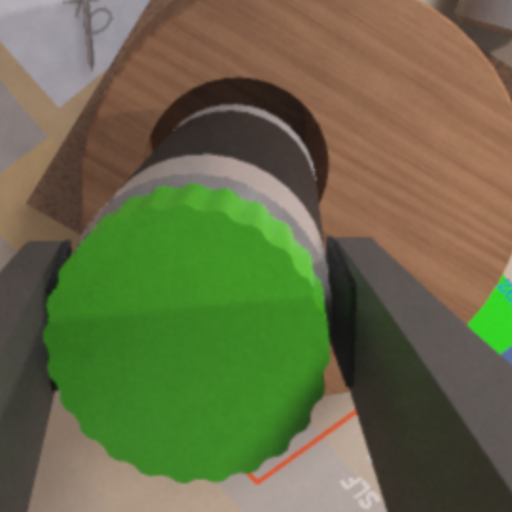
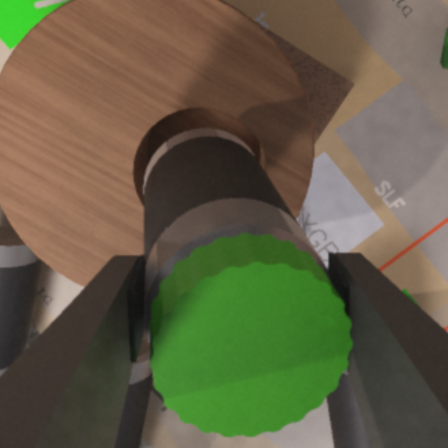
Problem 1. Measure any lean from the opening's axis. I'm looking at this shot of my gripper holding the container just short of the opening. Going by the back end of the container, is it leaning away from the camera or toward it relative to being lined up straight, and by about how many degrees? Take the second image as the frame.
Away from the camera, 4°
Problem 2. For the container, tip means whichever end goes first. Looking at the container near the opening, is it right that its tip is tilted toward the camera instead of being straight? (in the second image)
Yes
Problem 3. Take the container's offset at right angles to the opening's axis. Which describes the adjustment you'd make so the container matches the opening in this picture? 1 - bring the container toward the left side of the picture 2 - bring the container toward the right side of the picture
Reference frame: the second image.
1
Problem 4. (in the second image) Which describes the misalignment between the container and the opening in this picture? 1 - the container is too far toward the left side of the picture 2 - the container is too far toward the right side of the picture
2
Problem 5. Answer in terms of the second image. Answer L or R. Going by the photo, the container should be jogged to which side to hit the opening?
L
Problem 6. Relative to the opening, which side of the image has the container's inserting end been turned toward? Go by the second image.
Left
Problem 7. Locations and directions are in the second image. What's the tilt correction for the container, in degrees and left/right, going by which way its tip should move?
9° right
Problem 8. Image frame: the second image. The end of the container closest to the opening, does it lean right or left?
It leans left.
